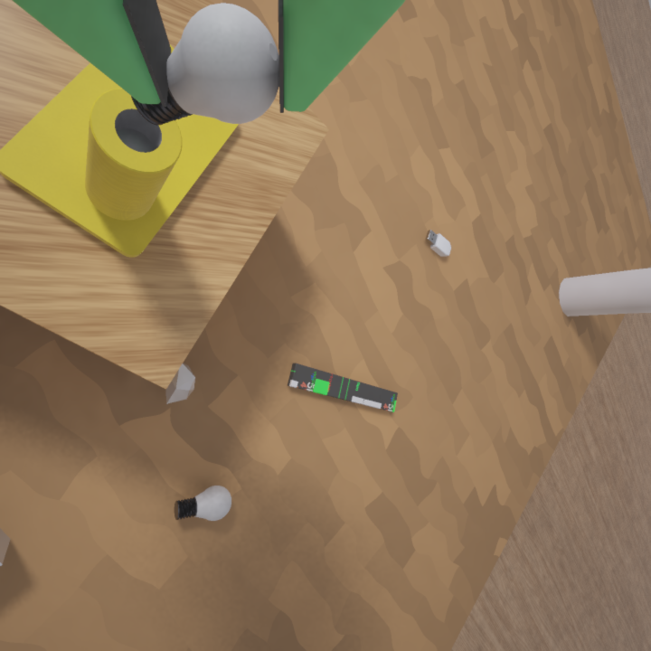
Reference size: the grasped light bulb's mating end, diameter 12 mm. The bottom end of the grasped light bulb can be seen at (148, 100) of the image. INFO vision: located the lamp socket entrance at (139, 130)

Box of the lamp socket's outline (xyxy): [114, 108, 161, 152]
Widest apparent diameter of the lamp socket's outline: 52 px
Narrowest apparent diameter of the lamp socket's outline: 38 px
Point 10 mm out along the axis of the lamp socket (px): (144, 113)
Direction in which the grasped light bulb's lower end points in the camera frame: [-0.91, 0.03, 0.41]
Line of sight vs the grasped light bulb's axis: 49.6°
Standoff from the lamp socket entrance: 18.7 mm
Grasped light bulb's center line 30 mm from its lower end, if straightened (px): (176, 11)
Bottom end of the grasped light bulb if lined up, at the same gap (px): (150, 95)
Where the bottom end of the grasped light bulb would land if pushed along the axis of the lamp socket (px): (137, 134)

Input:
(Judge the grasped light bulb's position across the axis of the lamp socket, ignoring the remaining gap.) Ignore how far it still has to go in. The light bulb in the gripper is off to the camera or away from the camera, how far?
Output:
To the camera, 1.4 mm.

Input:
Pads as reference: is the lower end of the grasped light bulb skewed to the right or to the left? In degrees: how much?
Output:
Left, 60.0°

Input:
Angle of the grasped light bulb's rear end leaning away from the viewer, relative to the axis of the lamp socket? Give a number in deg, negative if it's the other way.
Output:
8.6

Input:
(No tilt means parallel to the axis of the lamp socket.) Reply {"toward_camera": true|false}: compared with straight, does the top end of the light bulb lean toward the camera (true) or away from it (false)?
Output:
{"toward_camera": false}

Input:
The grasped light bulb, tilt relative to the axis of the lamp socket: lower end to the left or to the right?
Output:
Left

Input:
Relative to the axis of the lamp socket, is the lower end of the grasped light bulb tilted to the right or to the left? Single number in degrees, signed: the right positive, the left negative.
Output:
-31.0
